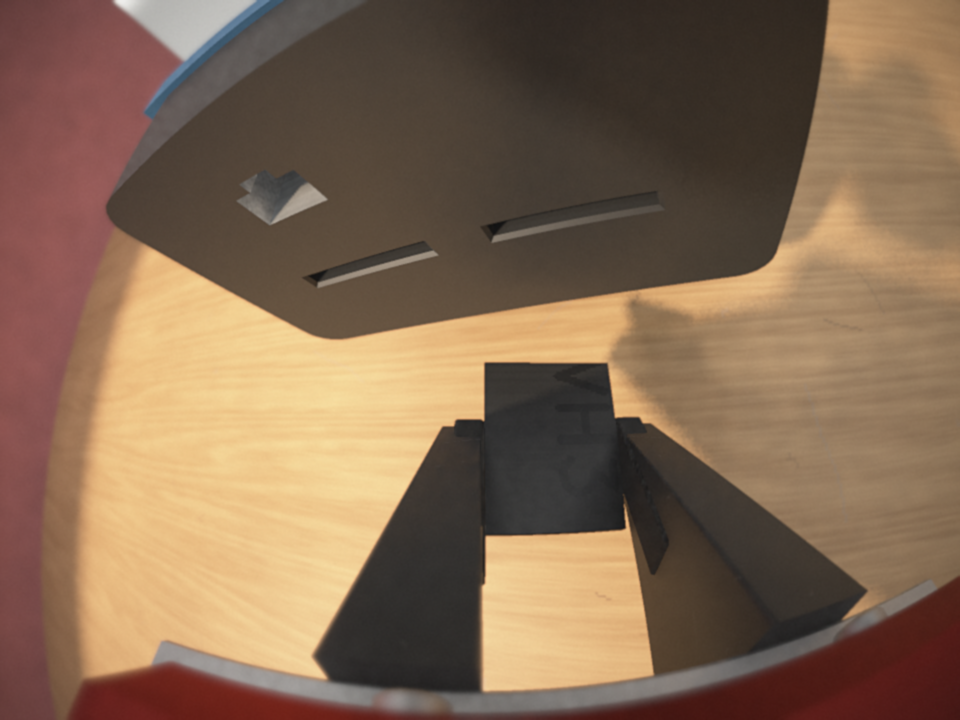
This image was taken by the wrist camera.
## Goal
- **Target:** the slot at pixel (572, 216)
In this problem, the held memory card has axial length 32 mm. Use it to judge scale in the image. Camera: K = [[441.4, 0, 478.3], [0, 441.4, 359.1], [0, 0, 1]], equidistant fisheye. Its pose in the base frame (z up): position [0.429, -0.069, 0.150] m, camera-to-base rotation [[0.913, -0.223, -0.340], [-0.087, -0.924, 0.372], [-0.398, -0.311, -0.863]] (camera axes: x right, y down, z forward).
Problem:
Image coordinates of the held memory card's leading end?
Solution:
(546, 364)
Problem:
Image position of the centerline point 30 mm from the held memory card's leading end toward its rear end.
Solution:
(555, 522)
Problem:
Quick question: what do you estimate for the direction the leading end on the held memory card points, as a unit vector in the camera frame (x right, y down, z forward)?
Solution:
[0.00, -0.88, 0.47]
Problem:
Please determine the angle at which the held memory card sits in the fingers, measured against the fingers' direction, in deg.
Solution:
34°
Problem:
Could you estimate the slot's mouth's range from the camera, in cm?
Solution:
6.4 cm
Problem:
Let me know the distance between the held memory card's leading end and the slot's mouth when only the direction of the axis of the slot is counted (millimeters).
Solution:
12 mm
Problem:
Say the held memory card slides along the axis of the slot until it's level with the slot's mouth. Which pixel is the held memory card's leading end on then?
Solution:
(544, 309)
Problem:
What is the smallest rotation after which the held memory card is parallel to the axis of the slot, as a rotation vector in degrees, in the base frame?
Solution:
[8, -1, -4]
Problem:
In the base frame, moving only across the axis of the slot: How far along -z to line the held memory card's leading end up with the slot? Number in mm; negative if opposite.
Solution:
-28
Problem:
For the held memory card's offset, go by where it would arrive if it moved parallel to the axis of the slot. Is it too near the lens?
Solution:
No
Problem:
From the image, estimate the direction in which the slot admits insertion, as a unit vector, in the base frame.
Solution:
[0.11, 0.99, 0.00]
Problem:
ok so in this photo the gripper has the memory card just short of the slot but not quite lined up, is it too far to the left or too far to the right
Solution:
too far to the left
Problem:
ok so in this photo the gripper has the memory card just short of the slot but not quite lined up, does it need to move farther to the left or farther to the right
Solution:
farther to the right
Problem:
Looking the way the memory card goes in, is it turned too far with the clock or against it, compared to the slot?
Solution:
With it
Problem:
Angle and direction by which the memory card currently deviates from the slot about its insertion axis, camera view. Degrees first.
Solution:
23° clockwise
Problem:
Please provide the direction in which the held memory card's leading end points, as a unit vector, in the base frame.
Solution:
[0.04, 0.99, -0.13]
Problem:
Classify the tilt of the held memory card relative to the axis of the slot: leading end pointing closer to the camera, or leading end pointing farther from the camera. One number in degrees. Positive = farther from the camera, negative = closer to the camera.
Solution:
8
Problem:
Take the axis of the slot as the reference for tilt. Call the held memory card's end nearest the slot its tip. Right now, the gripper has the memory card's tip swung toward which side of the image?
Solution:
Left
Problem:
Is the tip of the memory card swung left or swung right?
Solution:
It's swung left.
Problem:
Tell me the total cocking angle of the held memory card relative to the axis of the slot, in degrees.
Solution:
9°
